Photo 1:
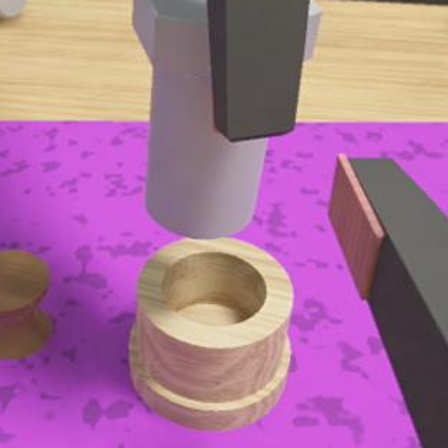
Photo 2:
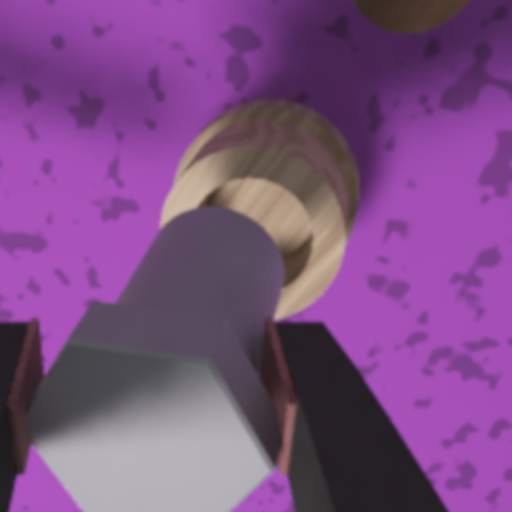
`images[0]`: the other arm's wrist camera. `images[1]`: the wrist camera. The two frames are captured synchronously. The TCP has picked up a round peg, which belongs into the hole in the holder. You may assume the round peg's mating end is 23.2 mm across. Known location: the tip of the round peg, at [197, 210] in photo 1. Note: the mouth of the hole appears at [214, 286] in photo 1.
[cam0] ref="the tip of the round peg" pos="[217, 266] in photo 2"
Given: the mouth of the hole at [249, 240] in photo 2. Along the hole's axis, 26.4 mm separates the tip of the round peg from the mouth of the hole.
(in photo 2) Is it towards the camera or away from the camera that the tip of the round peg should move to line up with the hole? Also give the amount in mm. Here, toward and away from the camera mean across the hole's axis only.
5.1 mm away
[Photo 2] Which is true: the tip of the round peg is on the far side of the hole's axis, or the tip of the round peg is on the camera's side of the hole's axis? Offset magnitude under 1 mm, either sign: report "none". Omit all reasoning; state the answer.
Camera's side
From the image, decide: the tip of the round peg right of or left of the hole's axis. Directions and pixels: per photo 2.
Left
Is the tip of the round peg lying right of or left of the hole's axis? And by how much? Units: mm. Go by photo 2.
3.8 mm left
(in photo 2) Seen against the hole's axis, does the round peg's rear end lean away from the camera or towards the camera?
Away
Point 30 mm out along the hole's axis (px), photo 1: [222, 186]
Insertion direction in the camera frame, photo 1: [0.00, 0.78, 0.63]
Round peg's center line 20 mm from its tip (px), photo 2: [190, 328]
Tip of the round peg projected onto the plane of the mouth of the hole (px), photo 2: [240, 210]
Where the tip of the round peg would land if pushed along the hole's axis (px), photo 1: [192, 297]
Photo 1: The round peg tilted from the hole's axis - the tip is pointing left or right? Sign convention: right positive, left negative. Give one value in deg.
-3.0
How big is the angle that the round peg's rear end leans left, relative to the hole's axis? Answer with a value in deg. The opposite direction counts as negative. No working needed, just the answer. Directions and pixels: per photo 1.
-3.0
